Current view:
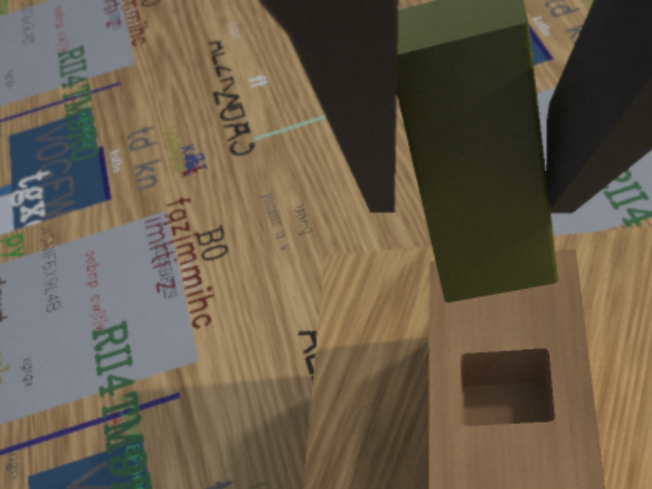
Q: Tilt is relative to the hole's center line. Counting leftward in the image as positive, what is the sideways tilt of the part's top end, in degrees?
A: 6.3°

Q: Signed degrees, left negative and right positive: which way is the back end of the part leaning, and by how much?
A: -6.3°

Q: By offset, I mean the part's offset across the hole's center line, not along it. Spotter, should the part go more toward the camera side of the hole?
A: No

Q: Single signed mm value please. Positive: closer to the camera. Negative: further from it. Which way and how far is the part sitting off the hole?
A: 4

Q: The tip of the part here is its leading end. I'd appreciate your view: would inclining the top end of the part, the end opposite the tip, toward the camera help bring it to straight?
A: Yes

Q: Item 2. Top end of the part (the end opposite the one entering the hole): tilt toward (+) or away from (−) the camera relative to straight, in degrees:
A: -13.4°

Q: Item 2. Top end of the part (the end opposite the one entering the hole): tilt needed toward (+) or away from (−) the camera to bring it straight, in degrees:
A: 13.4°

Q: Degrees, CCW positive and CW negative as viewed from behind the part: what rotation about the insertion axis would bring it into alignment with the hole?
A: -2.0°
